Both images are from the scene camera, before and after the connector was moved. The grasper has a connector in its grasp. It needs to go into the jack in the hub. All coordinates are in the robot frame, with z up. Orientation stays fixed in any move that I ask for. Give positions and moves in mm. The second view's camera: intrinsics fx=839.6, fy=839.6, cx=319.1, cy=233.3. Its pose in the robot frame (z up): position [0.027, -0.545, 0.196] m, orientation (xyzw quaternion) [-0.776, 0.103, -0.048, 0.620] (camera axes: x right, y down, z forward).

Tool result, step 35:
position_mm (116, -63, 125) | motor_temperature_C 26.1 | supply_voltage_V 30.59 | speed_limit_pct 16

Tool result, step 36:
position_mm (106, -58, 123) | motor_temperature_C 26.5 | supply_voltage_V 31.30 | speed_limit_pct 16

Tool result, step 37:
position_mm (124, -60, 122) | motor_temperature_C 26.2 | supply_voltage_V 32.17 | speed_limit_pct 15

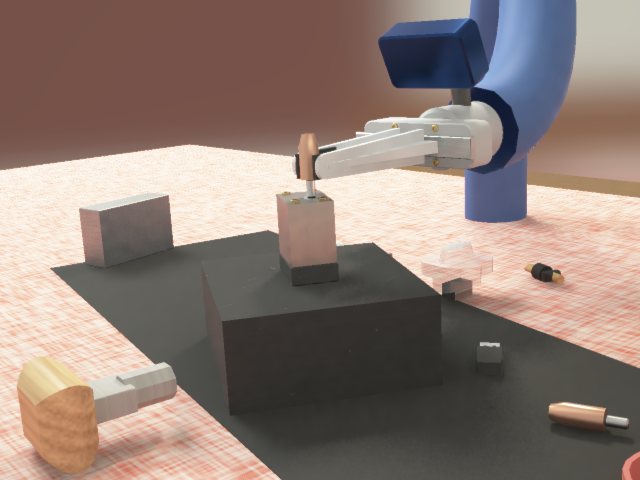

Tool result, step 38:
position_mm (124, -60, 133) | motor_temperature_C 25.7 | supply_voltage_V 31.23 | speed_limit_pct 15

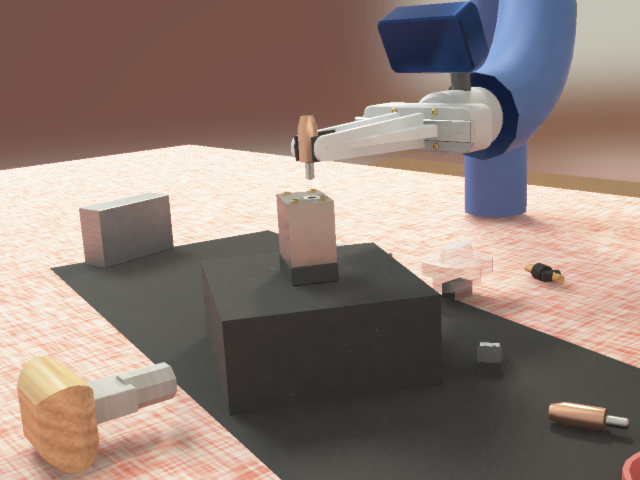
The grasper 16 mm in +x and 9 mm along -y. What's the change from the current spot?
(16, -9, 0)

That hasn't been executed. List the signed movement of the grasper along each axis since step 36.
(18, -2, 10)

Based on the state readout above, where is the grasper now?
(124, -60, 133)
